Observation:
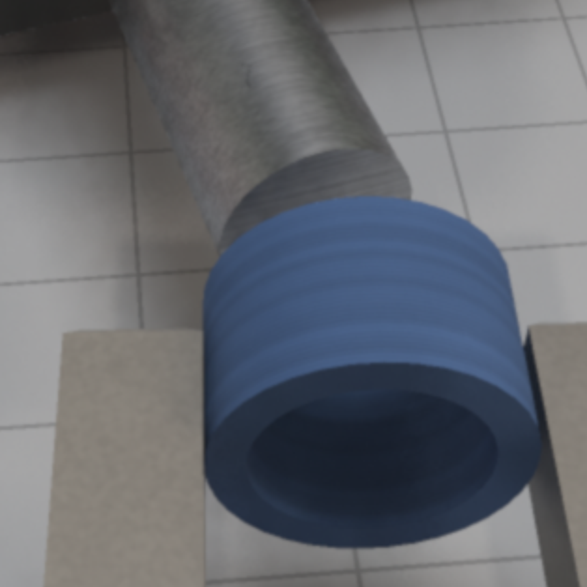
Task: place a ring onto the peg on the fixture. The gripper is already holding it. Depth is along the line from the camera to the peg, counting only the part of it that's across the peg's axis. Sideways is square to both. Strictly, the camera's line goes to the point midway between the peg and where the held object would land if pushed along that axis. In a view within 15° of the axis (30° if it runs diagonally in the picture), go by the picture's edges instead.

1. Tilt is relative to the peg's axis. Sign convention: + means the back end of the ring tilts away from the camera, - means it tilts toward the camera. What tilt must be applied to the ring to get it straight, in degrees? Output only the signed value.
+7
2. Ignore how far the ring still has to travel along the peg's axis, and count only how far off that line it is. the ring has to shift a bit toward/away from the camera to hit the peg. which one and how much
away, 4 mm
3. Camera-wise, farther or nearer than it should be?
Nearer
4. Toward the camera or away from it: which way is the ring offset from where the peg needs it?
Toward
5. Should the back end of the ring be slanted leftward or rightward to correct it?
It should be slanted rightward.
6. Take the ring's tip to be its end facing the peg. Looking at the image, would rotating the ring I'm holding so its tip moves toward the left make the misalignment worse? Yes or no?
No
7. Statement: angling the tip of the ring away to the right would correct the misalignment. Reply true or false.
false
